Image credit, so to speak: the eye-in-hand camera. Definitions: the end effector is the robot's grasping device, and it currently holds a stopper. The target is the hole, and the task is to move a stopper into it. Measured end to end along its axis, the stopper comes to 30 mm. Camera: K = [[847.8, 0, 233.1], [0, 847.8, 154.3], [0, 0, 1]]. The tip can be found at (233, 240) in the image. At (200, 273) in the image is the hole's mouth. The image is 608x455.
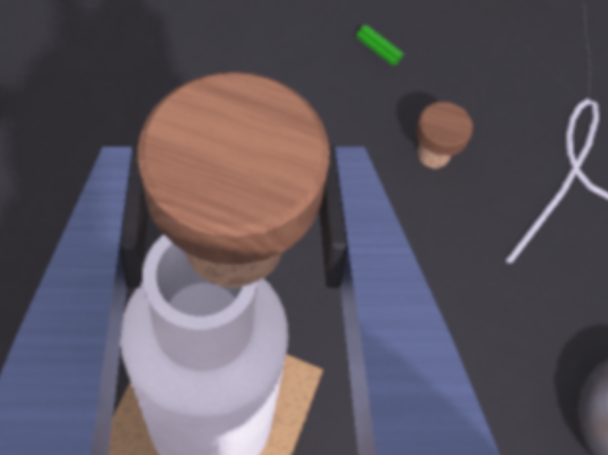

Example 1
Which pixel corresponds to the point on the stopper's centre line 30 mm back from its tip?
(233, 146)

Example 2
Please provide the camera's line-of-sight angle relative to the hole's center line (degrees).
22 deg

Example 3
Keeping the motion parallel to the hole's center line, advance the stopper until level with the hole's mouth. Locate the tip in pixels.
(231, 321)

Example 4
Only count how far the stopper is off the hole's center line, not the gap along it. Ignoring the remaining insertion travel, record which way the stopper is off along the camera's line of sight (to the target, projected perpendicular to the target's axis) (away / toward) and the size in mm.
Toward, 10.7 mm

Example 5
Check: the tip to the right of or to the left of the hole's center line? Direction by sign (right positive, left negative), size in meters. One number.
0.0063

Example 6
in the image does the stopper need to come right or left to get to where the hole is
left

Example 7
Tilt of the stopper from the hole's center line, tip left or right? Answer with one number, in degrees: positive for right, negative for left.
0
